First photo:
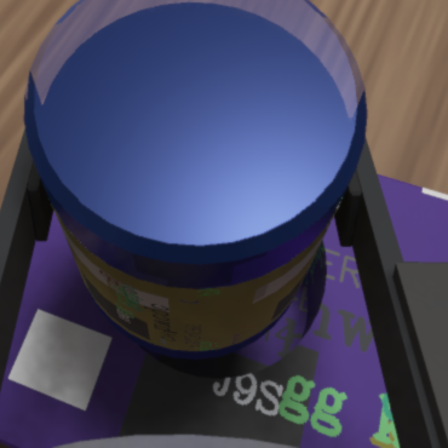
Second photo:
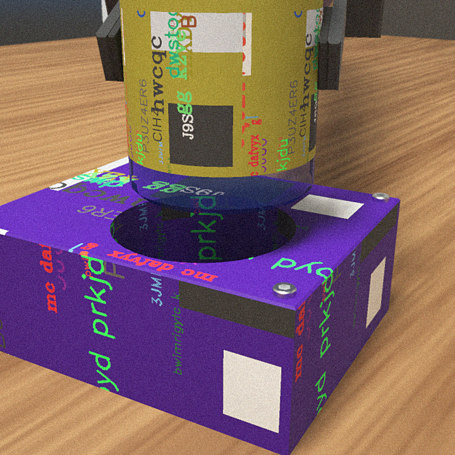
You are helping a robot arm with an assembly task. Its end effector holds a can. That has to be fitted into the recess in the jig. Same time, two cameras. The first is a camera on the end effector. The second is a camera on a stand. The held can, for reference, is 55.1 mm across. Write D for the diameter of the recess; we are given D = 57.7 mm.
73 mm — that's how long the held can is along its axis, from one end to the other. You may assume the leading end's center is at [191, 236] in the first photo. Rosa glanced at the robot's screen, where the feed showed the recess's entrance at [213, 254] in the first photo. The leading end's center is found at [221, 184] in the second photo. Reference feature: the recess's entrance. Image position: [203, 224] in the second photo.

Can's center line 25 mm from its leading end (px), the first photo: [191, 197]
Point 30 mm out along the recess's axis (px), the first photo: [217, 212]
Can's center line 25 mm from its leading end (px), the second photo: [221, 102]
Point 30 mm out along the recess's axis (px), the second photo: [202, 129]
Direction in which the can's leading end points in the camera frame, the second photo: [0.00, 0.93, 0.37]
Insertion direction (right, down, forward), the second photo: [-0.01, 0.93, 0.37]
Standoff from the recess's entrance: 13.4 mm
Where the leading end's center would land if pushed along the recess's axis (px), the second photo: [221, 225]
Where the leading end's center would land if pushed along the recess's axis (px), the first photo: [191, 253]
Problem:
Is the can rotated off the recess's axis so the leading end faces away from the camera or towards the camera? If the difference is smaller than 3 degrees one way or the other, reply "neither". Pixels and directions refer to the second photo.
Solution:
neither
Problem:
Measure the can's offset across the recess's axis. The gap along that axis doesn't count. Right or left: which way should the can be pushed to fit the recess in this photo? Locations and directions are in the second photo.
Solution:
It should be pushed to the left.
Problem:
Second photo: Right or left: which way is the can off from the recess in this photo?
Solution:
It's off to the right.
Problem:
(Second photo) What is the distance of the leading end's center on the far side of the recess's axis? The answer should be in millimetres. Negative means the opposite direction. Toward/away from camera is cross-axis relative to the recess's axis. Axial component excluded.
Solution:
-1.2
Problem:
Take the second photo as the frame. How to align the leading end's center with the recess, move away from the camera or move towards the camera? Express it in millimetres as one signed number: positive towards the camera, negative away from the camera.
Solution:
-1.2
